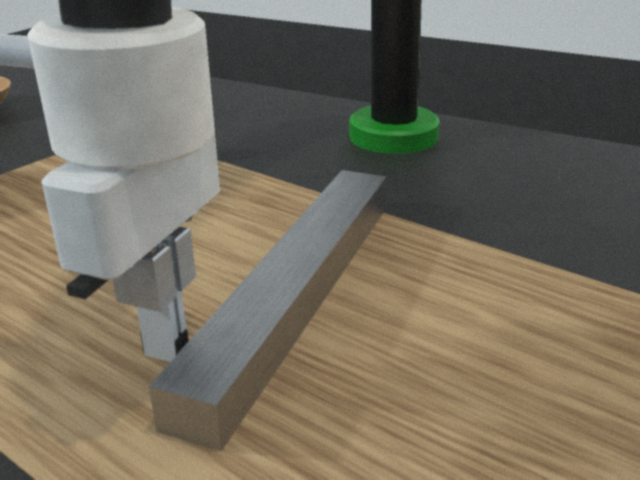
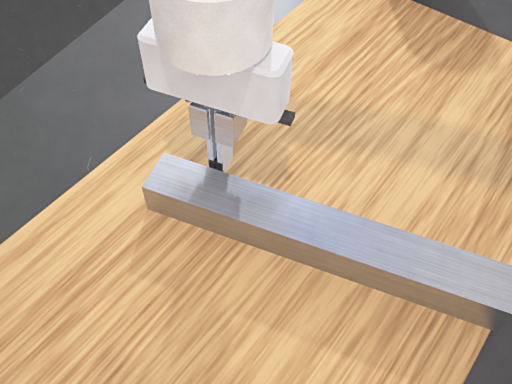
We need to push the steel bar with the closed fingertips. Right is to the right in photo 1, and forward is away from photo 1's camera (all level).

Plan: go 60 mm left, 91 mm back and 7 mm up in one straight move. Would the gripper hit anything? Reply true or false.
false
